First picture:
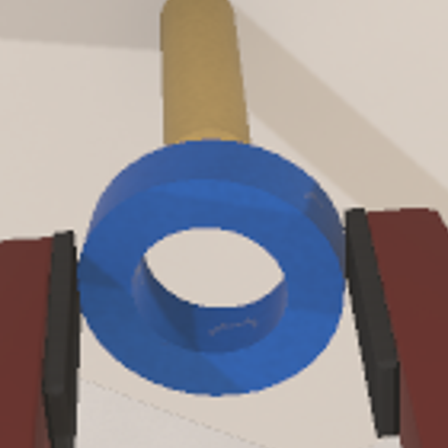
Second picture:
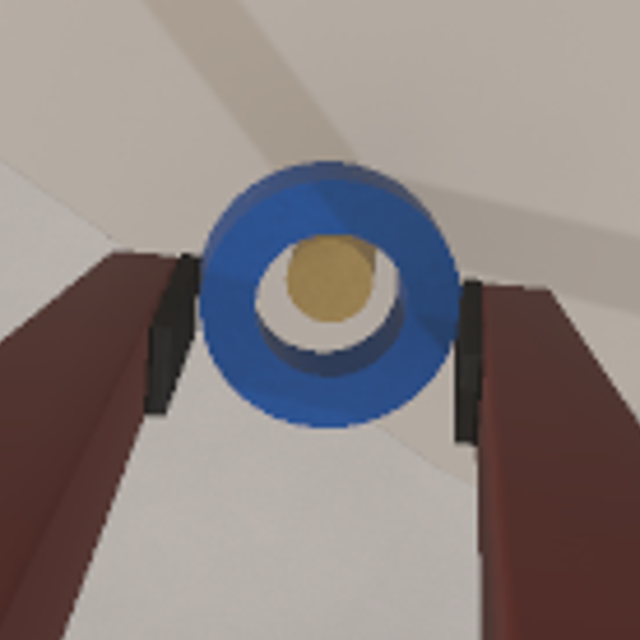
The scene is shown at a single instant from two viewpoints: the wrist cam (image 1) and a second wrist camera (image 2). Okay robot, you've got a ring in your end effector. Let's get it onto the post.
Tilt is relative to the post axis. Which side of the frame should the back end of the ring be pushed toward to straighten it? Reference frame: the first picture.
Right
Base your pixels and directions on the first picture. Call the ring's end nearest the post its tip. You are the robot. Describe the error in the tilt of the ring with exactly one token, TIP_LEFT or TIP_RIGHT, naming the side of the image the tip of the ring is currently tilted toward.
TIP_RIGHT
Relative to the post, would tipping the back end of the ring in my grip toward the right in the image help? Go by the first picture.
Yes
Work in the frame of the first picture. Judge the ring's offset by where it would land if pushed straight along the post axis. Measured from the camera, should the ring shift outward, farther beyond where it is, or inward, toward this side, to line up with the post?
Inward
